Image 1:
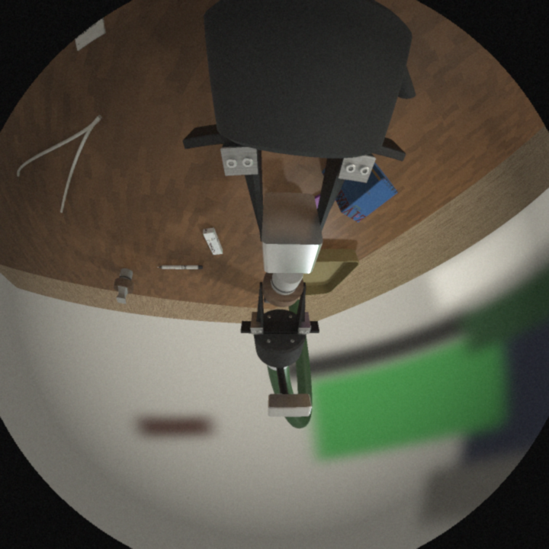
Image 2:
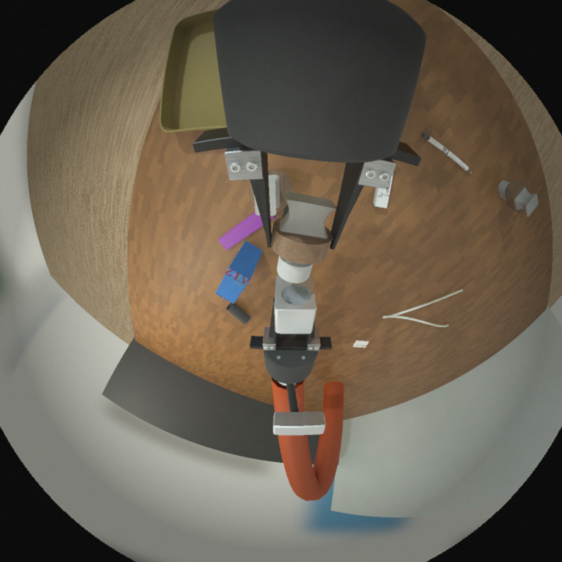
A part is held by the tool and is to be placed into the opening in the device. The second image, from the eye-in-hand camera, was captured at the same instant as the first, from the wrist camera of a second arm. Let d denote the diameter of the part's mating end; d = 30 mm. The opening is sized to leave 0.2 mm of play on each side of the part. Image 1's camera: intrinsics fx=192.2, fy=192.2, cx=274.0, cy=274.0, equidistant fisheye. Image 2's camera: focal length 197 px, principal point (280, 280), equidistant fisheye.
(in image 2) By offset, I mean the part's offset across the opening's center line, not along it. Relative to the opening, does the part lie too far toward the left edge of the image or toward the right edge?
It lies too far toward the left edge.

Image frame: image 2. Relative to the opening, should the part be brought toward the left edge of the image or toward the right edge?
It should be brought toward the right edge.

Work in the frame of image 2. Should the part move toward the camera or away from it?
away

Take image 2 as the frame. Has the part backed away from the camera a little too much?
No

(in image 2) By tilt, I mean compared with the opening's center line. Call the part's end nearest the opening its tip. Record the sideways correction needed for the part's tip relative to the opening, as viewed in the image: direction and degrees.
Right, 8°
